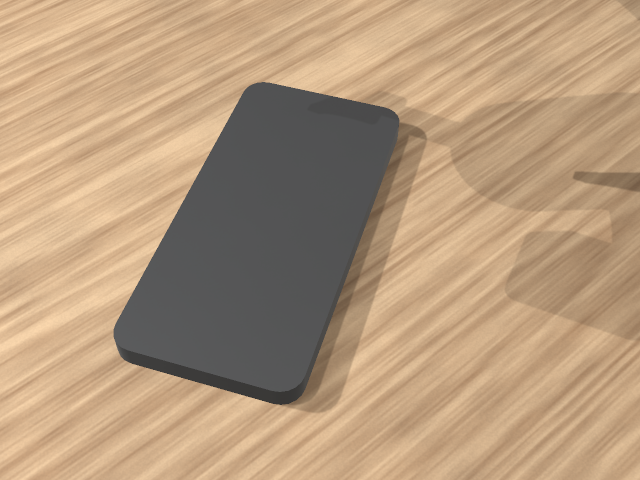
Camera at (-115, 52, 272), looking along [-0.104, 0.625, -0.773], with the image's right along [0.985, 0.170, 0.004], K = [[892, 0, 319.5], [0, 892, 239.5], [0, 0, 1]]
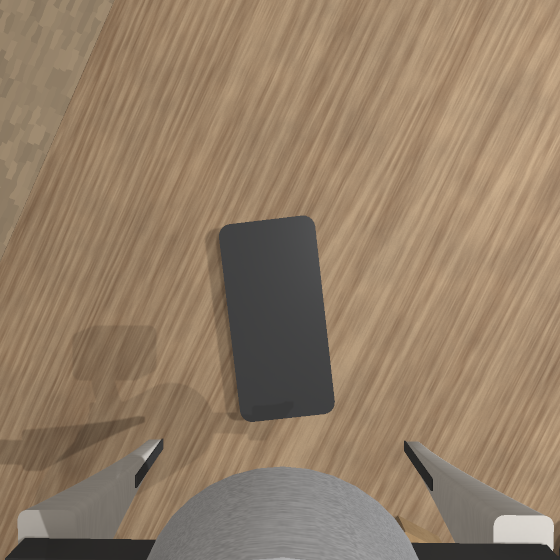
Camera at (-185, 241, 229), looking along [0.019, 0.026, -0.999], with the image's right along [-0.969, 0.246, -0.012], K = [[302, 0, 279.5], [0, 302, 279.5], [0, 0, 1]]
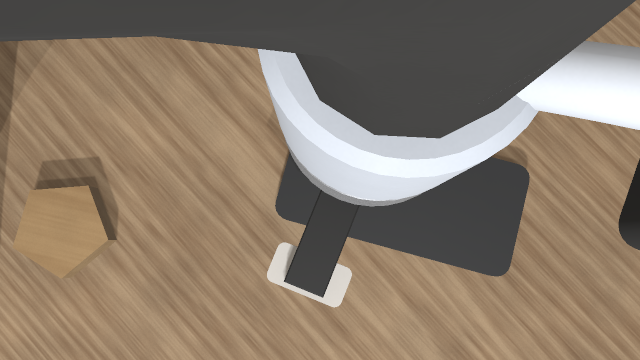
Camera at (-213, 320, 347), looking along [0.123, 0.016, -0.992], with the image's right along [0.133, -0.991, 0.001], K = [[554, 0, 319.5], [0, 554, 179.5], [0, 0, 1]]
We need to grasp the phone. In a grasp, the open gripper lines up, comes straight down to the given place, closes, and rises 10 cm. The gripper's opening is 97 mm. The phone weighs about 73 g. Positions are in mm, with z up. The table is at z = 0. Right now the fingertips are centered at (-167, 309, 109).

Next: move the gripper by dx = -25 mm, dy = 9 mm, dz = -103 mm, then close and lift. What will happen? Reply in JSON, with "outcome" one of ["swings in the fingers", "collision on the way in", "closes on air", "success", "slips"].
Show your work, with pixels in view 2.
Open fingertips: (253, 368) and (383, 369)
Their height above the table: 7 mm
Way in: a finger hits the phone at (252, 366).
Answer: {"outcome": "collision on the way in"}
